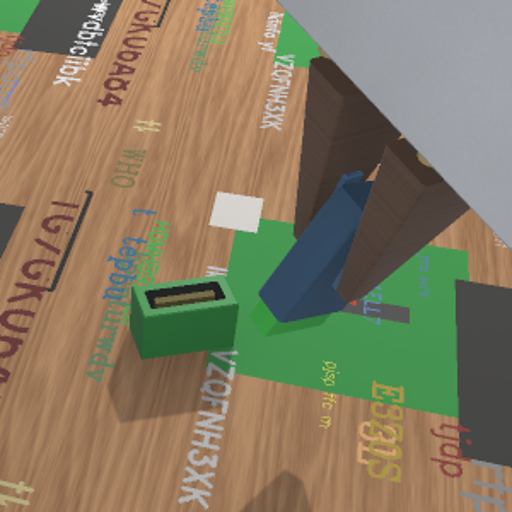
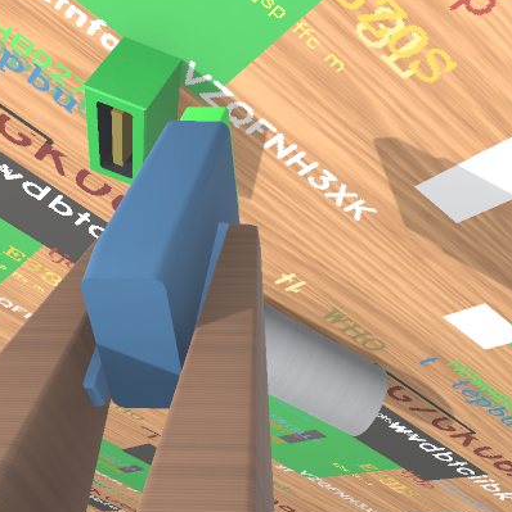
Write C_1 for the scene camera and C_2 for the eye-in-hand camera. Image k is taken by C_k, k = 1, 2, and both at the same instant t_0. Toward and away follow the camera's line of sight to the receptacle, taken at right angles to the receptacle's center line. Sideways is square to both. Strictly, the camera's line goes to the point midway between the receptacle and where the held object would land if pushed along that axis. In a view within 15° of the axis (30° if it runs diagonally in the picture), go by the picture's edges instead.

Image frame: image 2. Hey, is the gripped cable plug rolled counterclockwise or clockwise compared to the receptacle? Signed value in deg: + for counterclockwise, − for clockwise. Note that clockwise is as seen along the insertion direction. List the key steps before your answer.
Across its tip, its midline runs from (193, 160) to (234, 160)
Matched to the receptacle, that would run from (193, 154) to (234, 165)
So it's rolled about 18° counterclockwise
Final answer: 18
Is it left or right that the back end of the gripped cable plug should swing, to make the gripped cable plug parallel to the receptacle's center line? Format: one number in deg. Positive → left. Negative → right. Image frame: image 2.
2
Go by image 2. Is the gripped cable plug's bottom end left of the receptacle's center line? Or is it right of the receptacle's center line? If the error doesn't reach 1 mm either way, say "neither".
Right
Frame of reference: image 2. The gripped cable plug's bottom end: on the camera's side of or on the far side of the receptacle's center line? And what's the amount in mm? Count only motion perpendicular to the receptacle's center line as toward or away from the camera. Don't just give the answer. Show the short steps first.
Image 2: tip at (214, 160), receptacle at (115, 142)
Image 1: tip at (285, 320), receptacle at (184, 294)
Let g be the gap along the axis, d the offset away from image 2's camera, and s the offset to the right in image 2
s ≈ 18.4 mm
In image 2 it looks -7.2 mm out along the axis: 0.83 g + 0.56 d - 0.04 s = -7.2
In image 1 it looks 27.5 mm across the axis (right is positive): -1.0 d + 0.06 s = 27.5
Solving: g = 10.0 mm, d = -26.4 mm
Final answer: 26.4 mm to the camera's side
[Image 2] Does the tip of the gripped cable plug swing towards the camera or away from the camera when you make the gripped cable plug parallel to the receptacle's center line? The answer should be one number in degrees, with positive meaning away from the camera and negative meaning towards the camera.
-21
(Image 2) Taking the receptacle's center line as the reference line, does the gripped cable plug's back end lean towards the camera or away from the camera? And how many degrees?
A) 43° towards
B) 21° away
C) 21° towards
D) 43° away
C
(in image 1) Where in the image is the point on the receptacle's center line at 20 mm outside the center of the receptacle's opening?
(189, 243)
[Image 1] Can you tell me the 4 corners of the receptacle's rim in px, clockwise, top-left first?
(143, 291), (217, 280), (226, 298), (151, 309)
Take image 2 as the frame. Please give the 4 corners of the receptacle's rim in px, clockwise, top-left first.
(96, 100), (132, 114), (132, 179), (100, 167)
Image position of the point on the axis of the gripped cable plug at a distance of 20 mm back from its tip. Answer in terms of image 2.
(189, 219)
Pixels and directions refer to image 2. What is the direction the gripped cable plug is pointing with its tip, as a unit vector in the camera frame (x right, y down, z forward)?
[0.02, -0.52, 0.86]
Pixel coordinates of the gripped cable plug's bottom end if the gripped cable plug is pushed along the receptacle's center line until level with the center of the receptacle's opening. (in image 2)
(233, 125)
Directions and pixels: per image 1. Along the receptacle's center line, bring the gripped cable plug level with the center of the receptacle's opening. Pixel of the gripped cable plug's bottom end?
(280, 346)
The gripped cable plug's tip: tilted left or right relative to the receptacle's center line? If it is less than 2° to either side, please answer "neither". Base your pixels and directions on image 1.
Left
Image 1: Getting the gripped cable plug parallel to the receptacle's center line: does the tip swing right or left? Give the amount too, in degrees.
21° right
